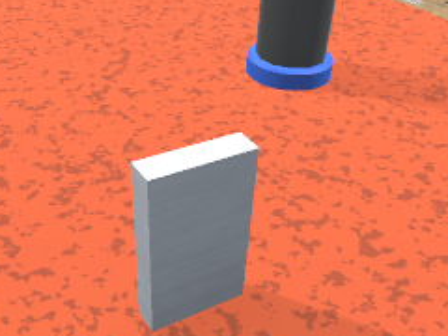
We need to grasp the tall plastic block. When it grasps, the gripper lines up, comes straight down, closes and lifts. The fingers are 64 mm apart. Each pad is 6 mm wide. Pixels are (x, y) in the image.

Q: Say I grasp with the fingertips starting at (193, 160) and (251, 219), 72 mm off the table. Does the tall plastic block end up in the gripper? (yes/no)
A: yes
